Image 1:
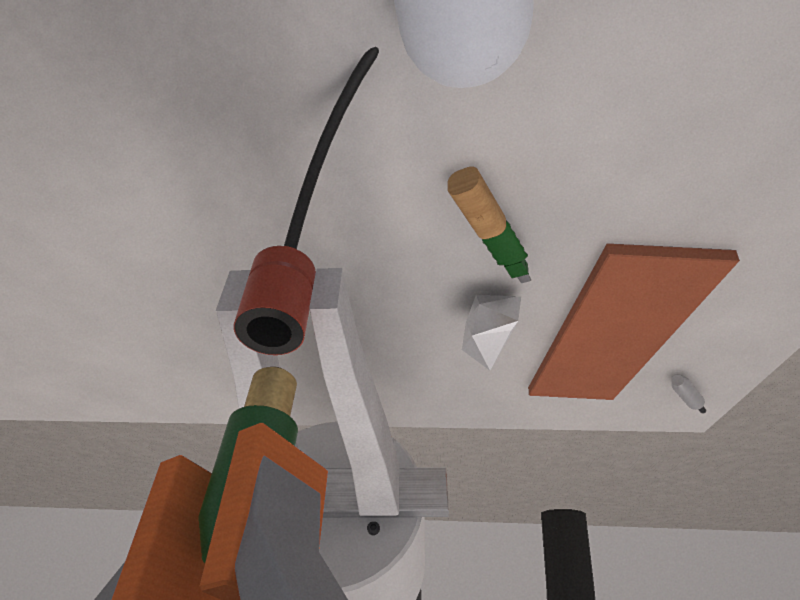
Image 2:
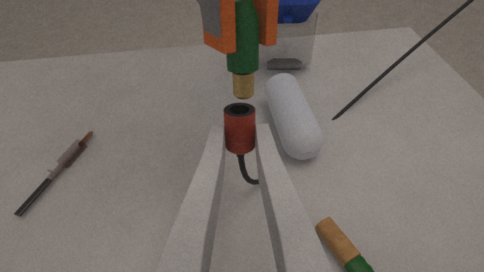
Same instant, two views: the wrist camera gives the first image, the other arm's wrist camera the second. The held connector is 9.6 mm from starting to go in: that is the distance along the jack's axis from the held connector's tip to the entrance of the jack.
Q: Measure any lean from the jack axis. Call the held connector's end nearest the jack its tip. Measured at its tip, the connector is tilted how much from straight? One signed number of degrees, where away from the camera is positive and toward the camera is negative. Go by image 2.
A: -2°

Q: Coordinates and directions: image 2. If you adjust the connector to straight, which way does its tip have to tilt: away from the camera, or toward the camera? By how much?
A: Away from the camera, 2 degrees

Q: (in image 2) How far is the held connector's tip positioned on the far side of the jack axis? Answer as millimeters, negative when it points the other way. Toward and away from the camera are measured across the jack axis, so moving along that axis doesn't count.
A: -5.0

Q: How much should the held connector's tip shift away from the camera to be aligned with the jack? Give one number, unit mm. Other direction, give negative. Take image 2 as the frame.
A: 5.0

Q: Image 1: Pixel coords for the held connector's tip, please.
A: (276, 376)

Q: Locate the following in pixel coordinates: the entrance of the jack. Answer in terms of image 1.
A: (269, 332)

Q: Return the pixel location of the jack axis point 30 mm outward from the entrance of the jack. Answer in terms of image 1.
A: (242, 441)

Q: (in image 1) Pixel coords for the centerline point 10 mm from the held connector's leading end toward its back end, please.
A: (267, 411)

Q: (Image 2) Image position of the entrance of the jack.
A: (239, 109)

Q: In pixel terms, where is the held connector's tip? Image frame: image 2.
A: (243, 96)

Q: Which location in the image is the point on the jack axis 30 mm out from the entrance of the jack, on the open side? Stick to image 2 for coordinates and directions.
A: (238, 51)

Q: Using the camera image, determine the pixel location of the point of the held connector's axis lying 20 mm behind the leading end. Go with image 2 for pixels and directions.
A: (242, 55)

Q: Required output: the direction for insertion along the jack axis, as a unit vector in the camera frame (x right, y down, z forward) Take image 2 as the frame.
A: [0.02, 0.84, 0.54]

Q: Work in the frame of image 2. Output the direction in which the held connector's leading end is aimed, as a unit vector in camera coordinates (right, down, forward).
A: [0.04, 0.86, 0.50]

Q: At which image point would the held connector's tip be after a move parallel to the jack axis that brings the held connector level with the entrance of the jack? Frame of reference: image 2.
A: (244, 113)

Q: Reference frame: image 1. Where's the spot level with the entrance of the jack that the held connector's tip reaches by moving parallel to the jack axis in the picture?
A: (282, 346)

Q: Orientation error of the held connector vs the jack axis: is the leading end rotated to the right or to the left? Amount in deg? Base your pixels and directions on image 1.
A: 2 deg right

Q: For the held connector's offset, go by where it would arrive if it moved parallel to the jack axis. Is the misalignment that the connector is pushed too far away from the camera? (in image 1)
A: Yes

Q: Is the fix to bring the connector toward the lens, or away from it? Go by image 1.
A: Toward the lens, 4.0 mm.
